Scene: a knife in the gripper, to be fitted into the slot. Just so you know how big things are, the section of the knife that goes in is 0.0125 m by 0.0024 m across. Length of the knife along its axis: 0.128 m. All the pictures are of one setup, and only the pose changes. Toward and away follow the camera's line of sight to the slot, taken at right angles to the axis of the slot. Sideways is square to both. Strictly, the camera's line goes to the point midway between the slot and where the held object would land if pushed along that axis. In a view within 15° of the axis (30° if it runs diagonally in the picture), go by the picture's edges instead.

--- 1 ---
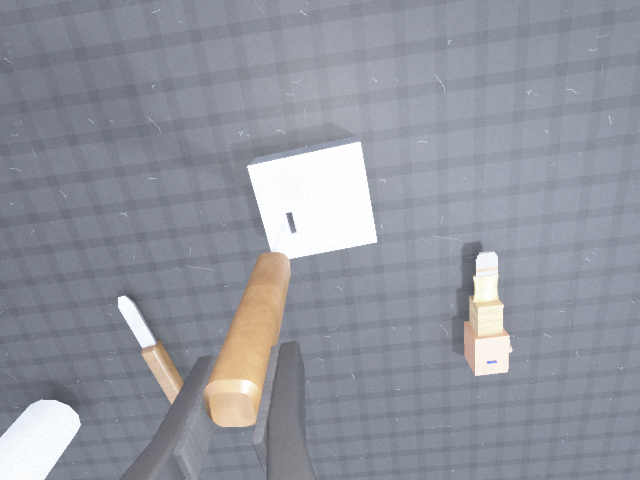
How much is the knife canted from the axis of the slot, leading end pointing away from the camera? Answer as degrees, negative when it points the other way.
0
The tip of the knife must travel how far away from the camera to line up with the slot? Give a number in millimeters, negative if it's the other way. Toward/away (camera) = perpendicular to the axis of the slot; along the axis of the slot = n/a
5
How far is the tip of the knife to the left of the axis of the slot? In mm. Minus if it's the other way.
3
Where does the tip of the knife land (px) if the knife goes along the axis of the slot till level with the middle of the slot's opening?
(289, 215)

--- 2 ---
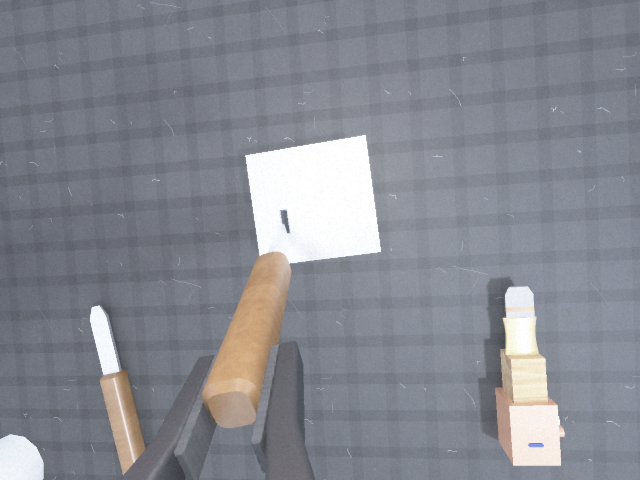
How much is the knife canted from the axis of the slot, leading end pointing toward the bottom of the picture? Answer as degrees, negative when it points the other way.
-19
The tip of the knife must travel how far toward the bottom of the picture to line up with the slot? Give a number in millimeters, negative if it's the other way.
-4
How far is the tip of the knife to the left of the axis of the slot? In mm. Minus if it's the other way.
-1
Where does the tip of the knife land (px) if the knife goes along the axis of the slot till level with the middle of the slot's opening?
(285, 229)

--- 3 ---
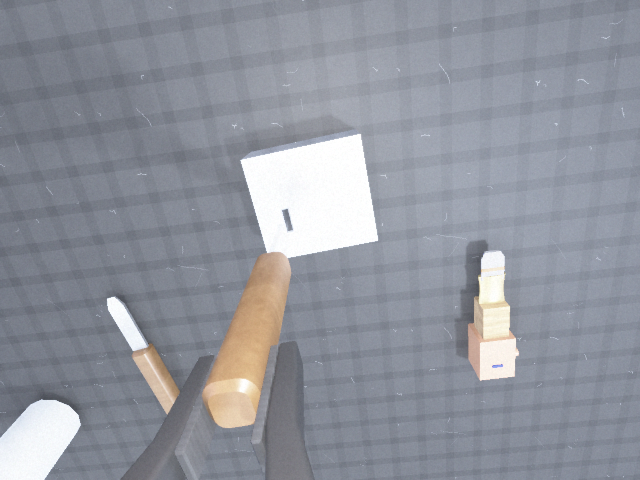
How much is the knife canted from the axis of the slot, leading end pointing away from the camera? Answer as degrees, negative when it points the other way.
0
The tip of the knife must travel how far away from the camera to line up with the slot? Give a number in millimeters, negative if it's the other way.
0
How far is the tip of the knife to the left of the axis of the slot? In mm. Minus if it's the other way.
0
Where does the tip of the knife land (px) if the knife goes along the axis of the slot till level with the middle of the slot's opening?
(287, 220)

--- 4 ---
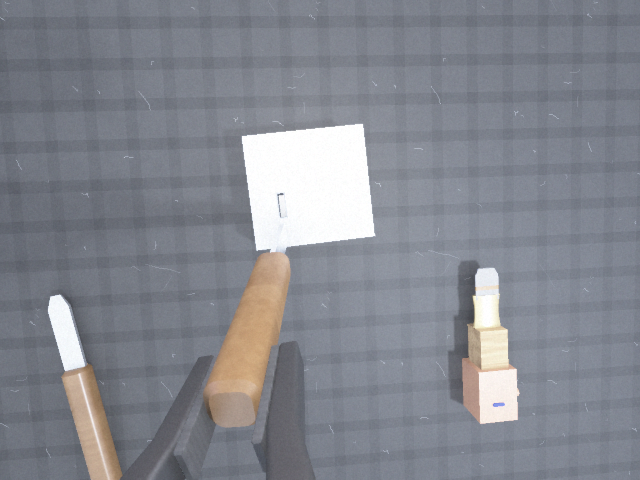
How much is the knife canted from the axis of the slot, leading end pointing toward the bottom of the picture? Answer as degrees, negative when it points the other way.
-17
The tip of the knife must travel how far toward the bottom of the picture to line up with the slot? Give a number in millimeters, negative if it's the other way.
-14
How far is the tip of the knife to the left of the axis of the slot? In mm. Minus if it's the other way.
-2
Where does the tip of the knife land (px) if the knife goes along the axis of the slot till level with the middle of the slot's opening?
(284, 229)

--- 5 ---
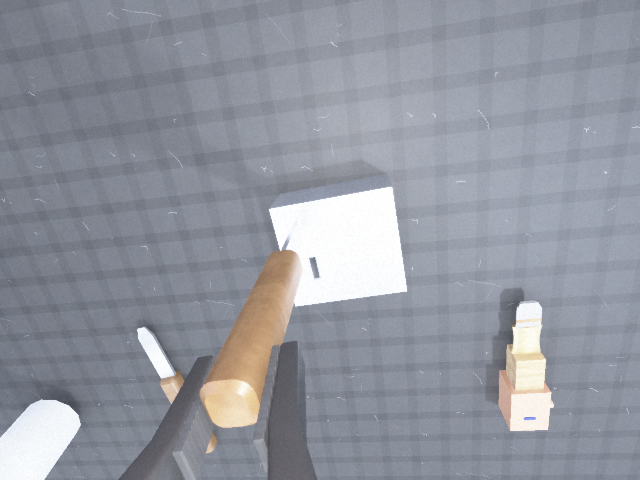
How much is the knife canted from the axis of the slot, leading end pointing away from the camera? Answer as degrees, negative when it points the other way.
0
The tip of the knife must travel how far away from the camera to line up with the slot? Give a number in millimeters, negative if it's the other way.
24
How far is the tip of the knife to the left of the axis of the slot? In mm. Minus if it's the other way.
14
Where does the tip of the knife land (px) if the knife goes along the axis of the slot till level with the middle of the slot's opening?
(301, 225)

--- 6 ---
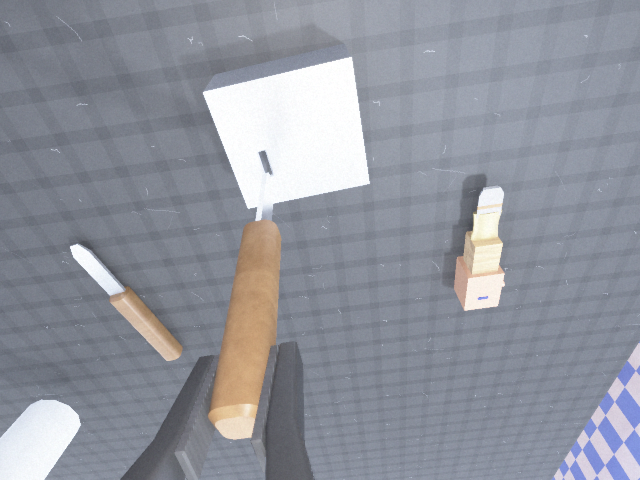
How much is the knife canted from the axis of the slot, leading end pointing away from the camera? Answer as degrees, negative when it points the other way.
-1
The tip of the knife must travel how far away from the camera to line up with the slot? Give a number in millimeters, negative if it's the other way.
-5
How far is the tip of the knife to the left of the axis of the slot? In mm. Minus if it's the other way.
-3
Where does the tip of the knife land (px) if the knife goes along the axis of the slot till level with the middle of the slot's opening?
(269, 174)

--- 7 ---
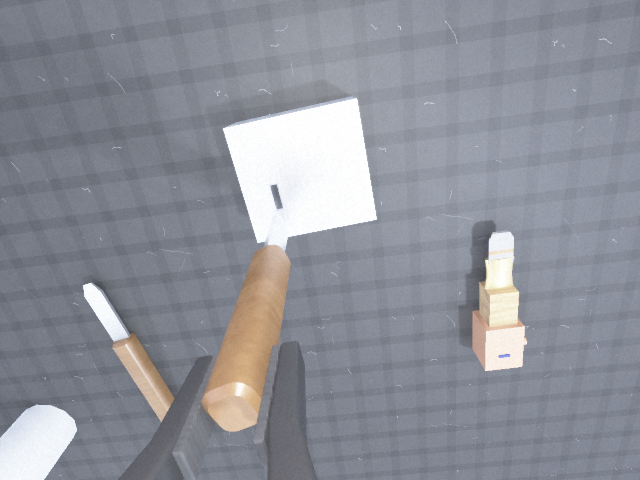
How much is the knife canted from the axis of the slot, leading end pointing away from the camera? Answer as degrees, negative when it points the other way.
-1
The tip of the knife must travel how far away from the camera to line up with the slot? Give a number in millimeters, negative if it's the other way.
-11
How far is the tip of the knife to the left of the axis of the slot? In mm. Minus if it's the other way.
-7
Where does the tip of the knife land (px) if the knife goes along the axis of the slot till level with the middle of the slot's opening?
(282, 219)
